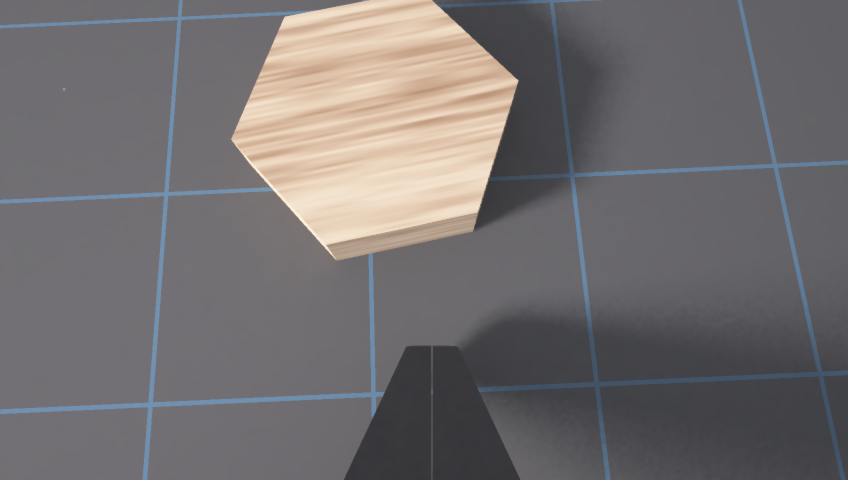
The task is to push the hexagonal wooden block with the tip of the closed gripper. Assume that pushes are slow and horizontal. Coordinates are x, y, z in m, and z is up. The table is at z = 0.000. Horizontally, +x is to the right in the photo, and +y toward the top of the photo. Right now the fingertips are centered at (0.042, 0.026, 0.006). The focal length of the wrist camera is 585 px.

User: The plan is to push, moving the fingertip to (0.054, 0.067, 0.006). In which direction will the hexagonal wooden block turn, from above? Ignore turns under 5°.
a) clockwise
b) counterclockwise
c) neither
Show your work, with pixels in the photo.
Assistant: The push goes from (432, 361) to (485, 171).
In the photo, it goes mostly up.
The center of mass is at (379, 124).
The push's line passes right of the center of mass.
Pushing up, right of the center of mass, turns it counterclockwise.
Answer: b
